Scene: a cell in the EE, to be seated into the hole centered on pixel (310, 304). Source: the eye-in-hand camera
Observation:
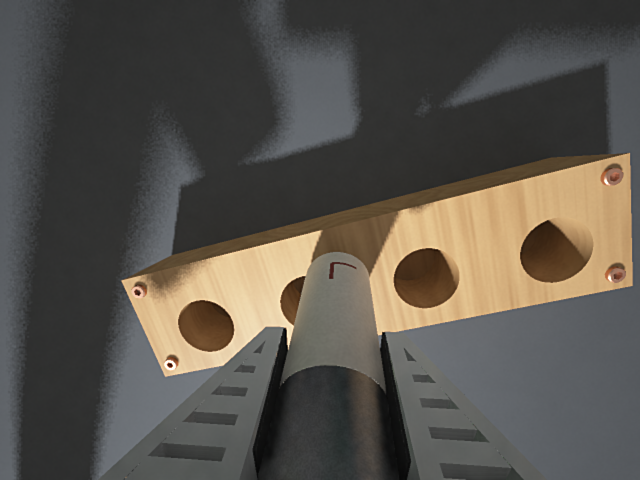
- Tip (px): [337, 279]
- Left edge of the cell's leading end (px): [306, 275]
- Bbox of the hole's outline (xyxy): [280, 275, 340, 331]
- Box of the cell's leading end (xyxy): [306, 251, 369, 305]
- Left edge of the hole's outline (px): [280, 299]
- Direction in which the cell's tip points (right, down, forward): [0.08, -0.41, 0.91]
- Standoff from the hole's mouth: 4 mm
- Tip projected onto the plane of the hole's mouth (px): [337, 275]
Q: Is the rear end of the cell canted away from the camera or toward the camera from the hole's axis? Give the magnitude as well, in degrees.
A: 10° away
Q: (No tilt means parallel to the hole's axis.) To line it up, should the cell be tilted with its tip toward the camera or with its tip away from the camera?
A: Tilt it 10° with its tip away from the camera.
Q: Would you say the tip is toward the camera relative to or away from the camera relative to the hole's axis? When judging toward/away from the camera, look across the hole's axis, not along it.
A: Toward
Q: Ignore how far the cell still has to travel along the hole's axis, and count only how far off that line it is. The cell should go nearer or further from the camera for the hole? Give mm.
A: Further, 12 mm.
